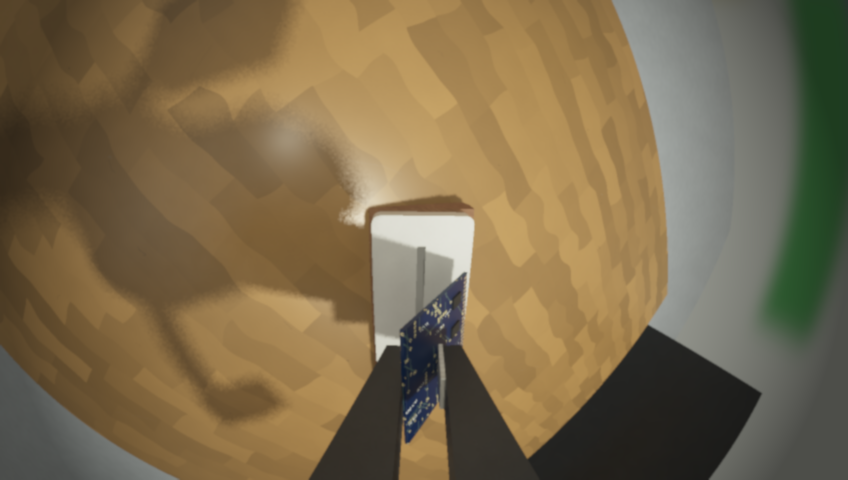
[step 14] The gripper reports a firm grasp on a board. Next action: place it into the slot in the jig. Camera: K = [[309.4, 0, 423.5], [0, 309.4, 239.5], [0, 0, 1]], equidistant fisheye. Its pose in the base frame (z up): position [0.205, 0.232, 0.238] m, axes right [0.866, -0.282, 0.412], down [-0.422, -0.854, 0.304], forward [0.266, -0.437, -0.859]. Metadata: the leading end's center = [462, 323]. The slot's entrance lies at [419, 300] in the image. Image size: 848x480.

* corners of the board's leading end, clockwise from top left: [464, 272], [467, 273], [461, 366], [458, 365]
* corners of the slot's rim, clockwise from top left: [417, 246], [425, 246], [421, 344], [414, 345]
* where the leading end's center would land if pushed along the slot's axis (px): [458, 312]

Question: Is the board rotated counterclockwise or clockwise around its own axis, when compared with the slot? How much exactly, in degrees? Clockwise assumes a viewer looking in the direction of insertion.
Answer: counterclockwise, 3°

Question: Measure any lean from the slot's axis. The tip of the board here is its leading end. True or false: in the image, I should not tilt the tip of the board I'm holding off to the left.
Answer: False

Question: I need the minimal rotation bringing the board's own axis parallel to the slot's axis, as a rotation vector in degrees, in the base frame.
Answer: [14, 30, 1]

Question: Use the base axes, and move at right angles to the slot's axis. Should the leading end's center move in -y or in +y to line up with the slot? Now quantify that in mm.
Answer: +y, 13.9 mm

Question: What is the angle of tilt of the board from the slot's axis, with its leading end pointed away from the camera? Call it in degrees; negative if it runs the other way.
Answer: 14

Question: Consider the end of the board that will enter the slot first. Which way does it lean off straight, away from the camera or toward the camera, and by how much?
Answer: Away from the camera, 14°

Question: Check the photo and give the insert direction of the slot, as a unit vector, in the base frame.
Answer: [0.29, -0.11, -0.95]

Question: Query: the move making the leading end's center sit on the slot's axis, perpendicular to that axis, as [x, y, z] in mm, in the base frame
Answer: [-15.3, 13.9, -6.3]

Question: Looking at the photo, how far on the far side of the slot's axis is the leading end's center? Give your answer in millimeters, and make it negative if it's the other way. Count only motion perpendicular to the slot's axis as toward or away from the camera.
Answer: 13.4

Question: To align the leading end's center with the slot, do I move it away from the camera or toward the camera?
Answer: toward

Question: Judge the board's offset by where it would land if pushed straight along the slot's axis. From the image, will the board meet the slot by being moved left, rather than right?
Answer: Yes
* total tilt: 33°
